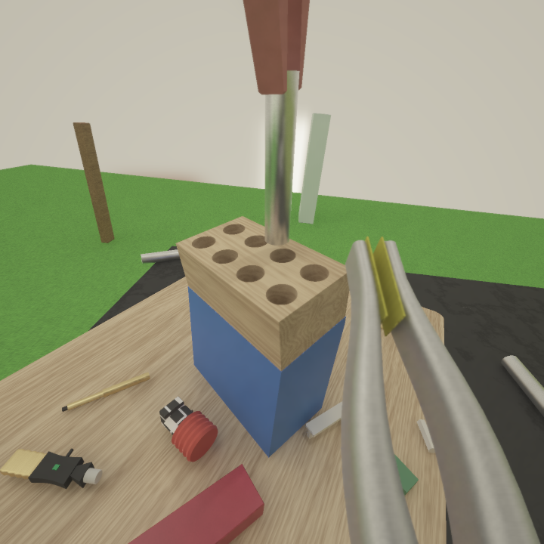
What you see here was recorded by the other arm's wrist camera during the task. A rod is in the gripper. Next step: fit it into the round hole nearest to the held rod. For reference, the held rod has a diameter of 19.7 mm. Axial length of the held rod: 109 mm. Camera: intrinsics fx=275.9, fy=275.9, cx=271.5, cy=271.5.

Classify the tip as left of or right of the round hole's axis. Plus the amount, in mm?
4 mm left

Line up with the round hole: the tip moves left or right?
right

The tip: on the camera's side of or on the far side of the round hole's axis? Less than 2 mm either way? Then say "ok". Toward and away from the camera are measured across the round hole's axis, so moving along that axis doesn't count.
far side

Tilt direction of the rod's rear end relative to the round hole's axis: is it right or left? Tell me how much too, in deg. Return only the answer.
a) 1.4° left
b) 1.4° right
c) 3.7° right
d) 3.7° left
c

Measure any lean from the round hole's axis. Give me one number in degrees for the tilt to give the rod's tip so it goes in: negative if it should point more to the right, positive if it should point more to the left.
-3.7°
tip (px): (277,239)
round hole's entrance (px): (282,255)
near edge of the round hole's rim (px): (283,262)
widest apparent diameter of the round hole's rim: 26 px
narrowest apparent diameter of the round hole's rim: 14 px
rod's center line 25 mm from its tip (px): (277,209)
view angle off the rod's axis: 61.7°
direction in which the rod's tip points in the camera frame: [-0.02, 0.82, 0.57]
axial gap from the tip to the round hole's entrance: 12 mm
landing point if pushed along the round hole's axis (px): (277,251)
